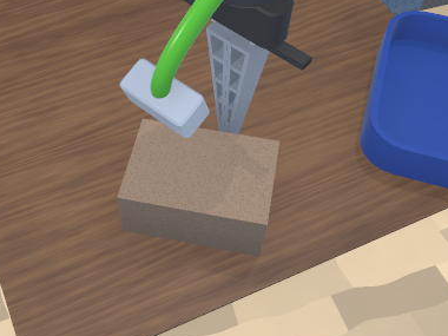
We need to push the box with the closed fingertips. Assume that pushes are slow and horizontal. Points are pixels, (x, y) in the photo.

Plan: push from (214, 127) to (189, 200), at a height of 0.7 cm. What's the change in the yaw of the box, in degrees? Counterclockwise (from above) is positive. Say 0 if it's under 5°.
9
